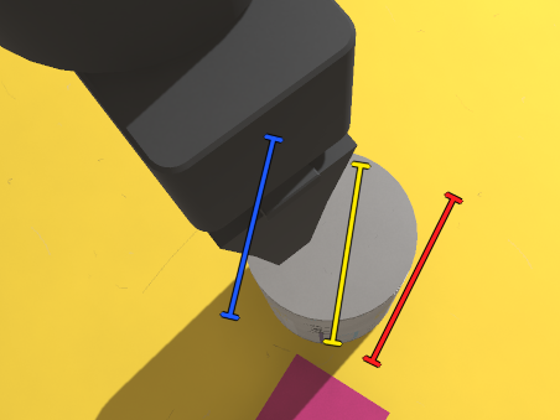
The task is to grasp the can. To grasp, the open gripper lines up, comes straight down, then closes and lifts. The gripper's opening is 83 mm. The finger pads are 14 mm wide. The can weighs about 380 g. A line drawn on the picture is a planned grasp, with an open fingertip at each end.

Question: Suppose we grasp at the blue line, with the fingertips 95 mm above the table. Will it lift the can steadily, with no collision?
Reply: No
